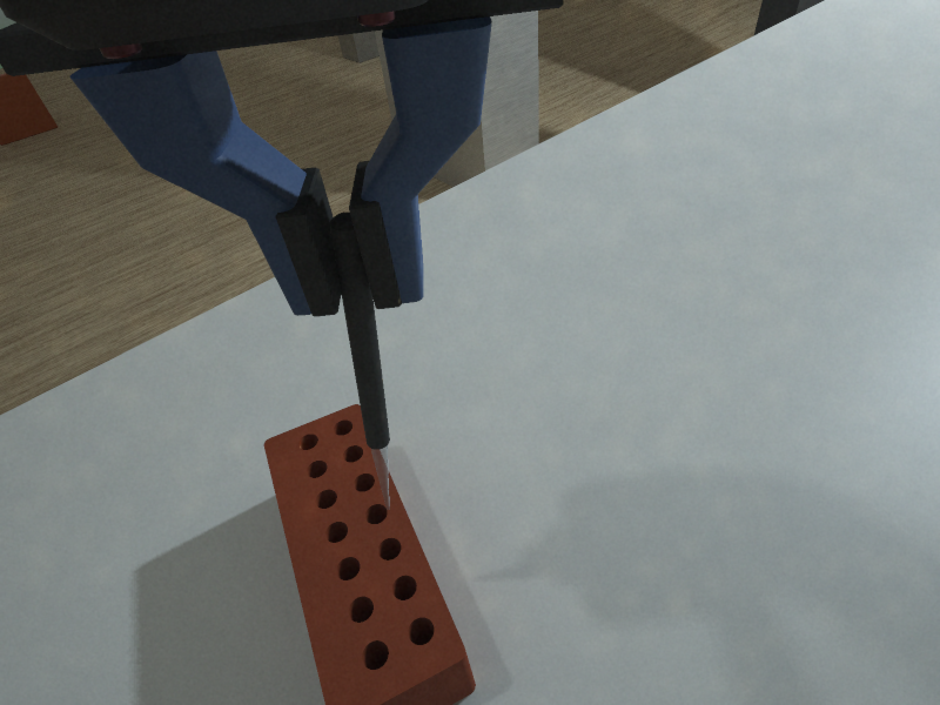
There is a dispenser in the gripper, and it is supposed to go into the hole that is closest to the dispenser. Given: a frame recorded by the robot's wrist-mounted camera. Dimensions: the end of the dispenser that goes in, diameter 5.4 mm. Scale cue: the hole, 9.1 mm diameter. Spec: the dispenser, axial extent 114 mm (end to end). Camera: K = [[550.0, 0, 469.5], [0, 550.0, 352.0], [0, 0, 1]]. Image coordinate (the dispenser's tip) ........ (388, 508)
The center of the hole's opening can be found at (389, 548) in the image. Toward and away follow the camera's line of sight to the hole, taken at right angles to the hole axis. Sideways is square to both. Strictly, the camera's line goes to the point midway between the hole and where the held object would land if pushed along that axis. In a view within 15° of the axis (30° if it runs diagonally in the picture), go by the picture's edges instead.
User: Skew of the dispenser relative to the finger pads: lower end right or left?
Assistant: left
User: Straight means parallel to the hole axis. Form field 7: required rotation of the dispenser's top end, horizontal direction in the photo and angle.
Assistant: Left, 6.6°
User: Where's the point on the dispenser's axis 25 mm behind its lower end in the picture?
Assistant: (382, 467)
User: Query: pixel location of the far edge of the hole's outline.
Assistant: (385, 539)
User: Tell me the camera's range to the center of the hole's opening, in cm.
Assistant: 22.7 cm
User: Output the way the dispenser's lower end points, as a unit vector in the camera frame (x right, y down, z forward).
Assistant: [-0.03, 0.73, 0.69]
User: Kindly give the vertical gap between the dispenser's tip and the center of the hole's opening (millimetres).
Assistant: 28.6 mm
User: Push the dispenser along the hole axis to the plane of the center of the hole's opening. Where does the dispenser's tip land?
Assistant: (402, 546)
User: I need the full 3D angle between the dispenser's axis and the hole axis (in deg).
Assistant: 6.9°
